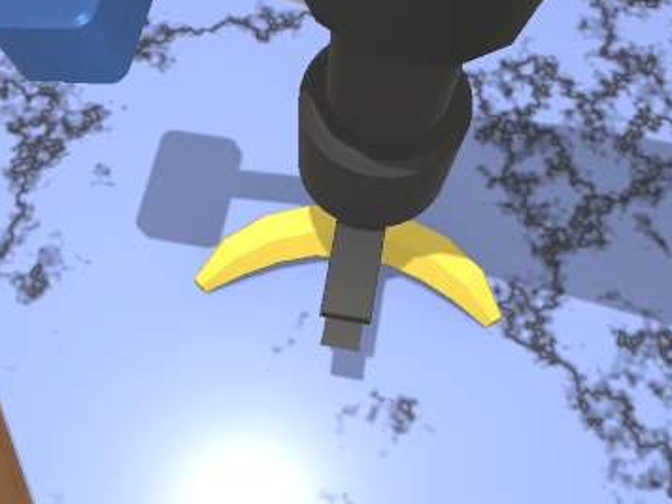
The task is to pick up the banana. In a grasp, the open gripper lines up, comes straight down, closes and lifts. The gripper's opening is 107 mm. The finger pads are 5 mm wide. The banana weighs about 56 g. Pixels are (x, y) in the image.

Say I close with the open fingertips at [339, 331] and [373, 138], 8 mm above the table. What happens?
It's held firmly, and lifts cleanly.
